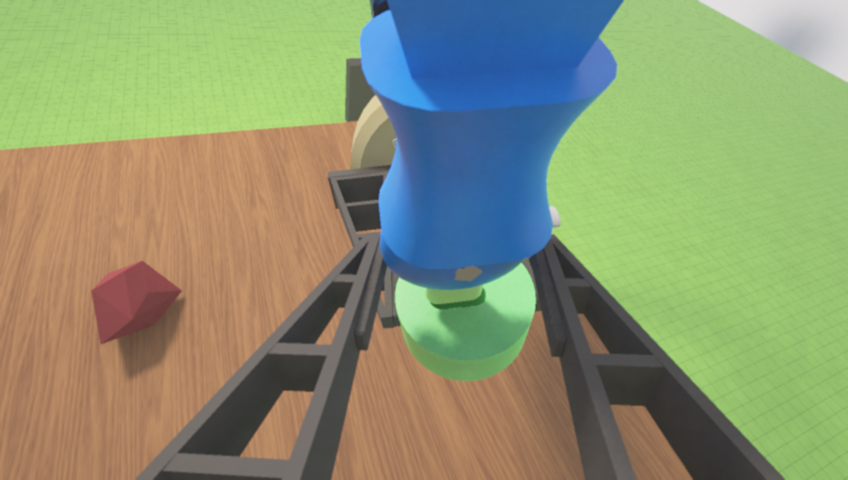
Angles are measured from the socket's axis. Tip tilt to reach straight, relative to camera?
1.6° away from the camera.
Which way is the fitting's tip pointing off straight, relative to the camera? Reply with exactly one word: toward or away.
toward
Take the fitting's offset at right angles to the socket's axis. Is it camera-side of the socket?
Yes.
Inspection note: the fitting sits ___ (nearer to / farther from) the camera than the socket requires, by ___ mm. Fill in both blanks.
Nearer to, 1.4 mm
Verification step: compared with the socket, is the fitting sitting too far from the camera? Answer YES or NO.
NO
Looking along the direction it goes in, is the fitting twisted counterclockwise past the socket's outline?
Yes.
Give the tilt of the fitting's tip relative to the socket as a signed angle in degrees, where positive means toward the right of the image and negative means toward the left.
-3.9°
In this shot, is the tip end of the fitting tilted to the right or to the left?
It's tilted to the left.
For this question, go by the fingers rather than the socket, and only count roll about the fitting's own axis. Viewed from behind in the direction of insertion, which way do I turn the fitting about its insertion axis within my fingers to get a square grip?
Clockwise
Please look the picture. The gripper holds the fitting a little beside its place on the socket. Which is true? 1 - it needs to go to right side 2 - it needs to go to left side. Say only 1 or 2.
1
